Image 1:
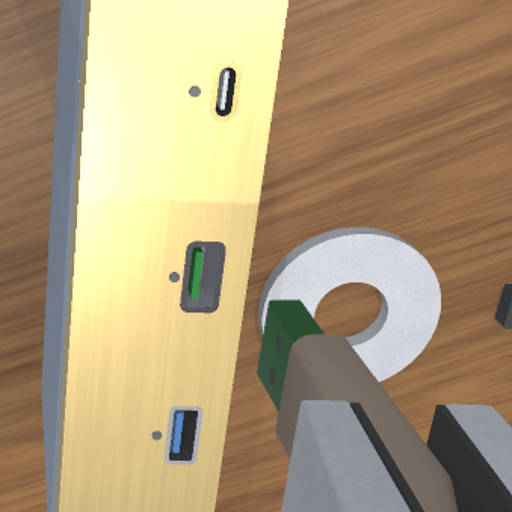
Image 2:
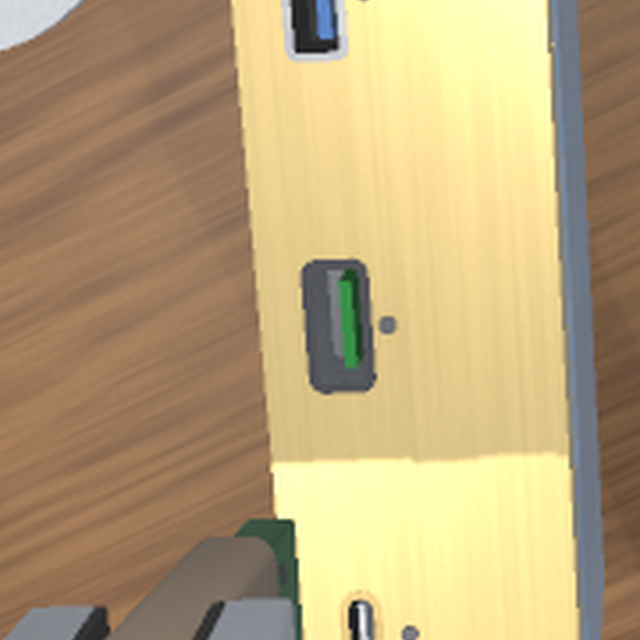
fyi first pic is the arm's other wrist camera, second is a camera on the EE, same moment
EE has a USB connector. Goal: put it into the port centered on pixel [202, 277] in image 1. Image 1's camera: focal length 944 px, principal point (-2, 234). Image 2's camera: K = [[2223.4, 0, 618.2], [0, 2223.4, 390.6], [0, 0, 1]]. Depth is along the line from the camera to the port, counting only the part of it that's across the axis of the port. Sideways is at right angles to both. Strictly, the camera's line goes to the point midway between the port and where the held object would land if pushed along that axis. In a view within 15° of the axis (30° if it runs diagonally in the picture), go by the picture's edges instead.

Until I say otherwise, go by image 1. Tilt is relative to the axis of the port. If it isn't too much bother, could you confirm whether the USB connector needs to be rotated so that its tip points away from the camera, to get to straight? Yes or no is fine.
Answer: Yes
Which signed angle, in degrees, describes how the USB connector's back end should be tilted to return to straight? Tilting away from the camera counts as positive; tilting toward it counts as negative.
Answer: -4°
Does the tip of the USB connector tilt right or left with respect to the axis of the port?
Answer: left
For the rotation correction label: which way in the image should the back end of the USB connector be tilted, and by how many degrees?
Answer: Left, 3°
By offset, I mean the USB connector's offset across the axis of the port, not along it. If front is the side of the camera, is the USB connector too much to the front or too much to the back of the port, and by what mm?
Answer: Too much to the front, 11.1 mm.
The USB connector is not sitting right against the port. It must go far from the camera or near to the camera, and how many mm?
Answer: Far from the camera, by 11.1 mm.
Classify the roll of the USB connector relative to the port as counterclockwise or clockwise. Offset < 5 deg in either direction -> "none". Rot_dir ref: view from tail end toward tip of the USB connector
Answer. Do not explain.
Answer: none
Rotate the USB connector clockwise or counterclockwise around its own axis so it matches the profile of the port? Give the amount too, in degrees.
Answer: 0 deg
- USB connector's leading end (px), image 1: (277, 336)
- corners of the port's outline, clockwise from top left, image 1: (192, 246), (220, 247), (212, 307), (185, 307)
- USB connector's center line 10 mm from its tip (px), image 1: (304, 378)
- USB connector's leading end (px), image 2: (275, 583)
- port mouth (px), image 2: (338, 326)
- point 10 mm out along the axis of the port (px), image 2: (325, 349)
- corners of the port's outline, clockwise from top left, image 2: (310, 270), (357, 268), (366, 382), (319, 384)
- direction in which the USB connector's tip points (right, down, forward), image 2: [0.10, -0.23, 0.97]
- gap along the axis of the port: 45.0 mm
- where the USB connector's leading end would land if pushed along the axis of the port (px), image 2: (341, 442)
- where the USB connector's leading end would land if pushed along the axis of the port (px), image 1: (214, 213)
